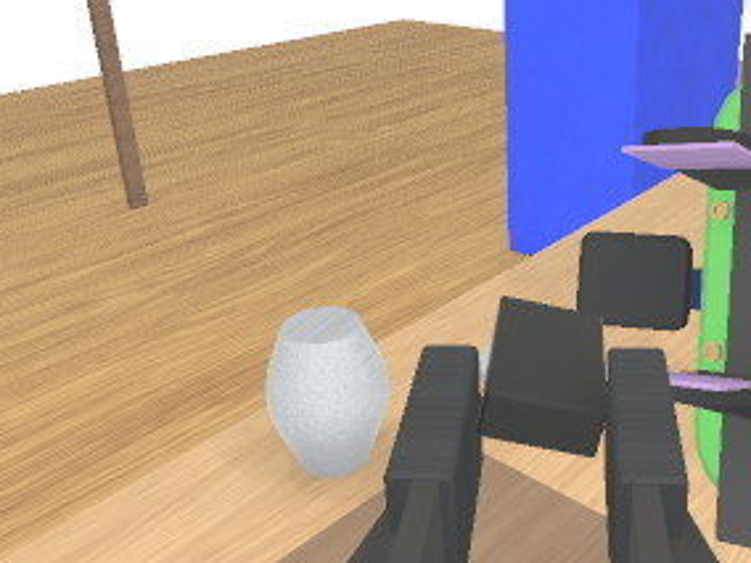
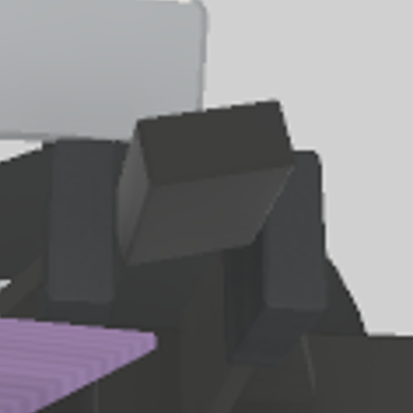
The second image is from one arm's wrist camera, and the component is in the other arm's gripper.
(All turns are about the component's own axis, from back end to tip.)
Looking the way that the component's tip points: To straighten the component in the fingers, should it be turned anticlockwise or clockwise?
Anticlockwise
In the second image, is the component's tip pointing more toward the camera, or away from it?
Toward
